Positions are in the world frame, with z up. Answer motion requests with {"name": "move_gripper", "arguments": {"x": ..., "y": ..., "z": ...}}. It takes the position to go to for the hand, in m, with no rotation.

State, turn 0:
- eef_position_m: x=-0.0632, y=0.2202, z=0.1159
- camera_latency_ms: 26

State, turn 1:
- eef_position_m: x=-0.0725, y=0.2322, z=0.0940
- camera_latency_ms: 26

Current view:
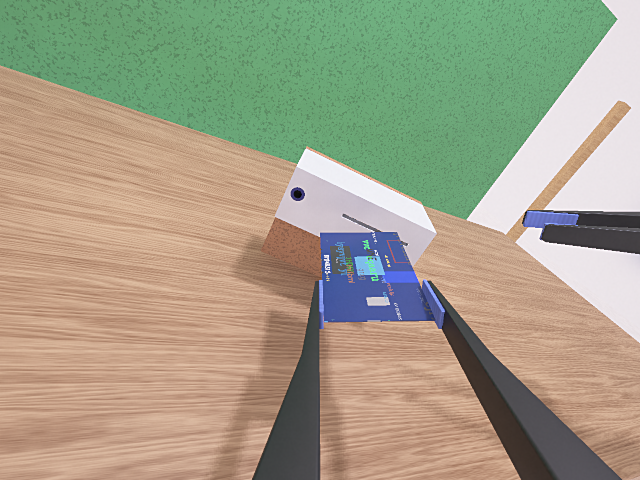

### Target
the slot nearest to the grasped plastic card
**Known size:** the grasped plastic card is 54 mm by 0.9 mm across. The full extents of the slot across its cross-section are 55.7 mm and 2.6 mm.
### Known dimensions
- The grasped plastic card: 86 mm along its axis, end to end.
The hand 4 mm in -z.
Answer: {"name": "move_gripper", "arguments": {"x": -0.0725, "y": 0.2322, "z": 0.0900}}
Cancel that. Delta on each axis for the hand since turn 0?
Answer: x=-0.0093, y=0.0120, z=-0.0219
